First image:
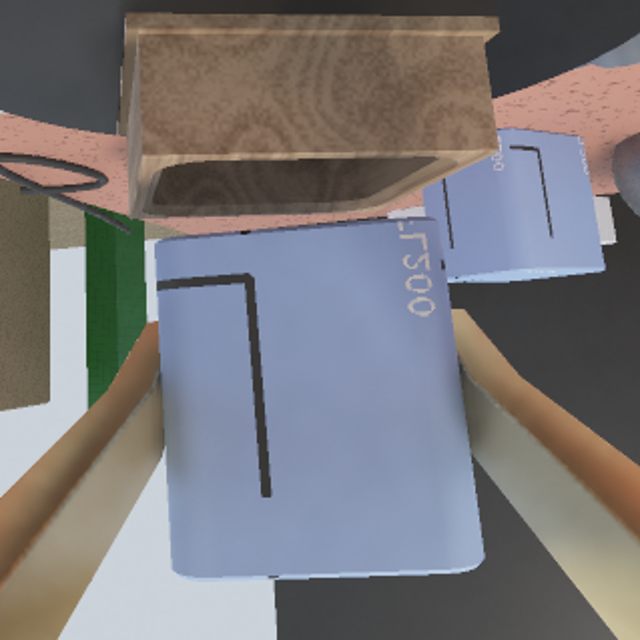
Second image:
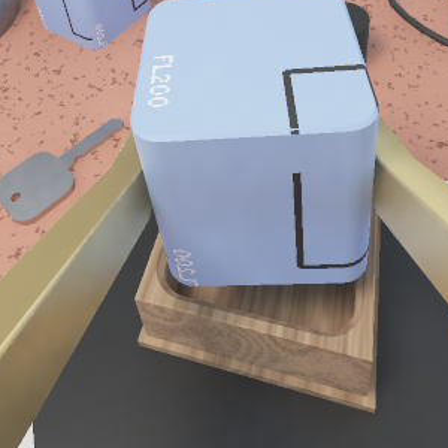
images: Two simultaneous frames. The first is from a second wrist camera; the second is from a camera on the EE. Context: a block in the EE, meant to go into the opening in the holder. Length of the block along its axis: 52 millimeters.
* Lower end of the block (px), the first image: (293,241)
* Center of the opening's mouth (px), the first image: (284,191)
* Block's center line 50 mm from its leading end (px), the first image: (320,523)
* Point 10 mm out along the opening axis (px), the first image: (287,242)
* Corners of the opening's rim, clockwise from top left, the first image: (168,164), (461,158), (363,209), (149,215)
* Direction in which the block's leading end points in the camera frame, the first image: [-0.07, -0.97, 0.21]
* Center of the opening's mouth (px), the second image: (266,221)
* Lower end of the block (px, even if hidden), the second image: (261,199)
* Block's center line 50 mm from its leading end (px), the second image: (247,57)
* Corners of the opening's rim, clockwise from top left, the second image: (205,140), (363,165), (353,335), (156,285)
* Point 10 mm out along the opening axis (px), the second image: (265,199)
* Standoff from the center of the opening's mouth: 10 mm
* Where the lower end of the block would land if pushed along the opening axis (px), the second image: (262,220)
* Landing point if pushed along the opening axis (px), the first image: (289,191)
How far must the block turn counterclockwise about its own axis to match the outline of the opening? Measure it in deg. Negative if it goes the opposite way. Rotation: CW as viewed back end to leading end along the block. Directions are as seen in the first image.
-14
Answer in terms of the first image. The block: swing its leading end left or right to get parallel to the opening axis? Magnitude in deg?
Right, 1°
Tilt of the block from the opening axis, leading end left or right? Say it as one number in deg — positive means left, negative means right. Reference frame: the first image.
1
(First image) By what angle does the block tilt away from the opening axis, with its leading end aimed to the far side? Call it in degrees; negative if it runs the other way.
-1
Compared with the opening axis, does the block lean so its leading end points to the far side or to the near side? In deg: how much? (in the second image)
Near side, 1°
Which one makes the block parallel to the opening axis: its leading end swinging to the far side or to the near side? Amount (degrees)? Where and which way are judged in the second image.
Far side, 1°
